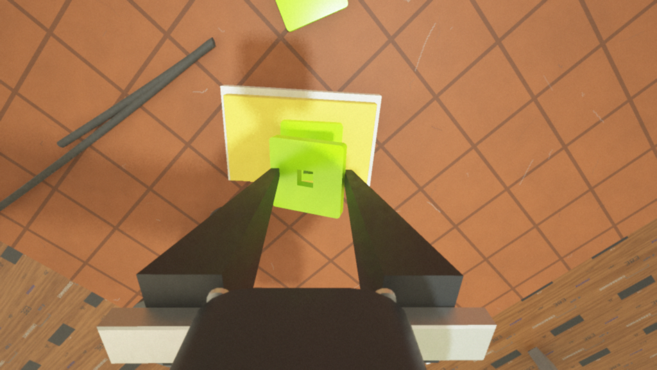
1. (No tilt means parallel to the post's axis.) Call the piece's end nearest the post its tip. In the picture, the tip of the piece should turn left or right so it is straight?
left

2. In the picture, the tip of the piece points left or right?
right

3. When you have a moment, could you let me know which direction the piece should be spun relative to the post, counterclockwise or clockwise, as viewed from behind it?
Clockwise

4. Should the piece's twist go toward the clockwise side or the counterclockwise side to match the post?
clockwise

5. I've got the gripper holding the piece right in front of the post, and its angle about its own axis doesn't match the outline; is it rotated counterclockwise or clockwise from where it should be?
It's rotated 2° counterclockwise from where it should be.
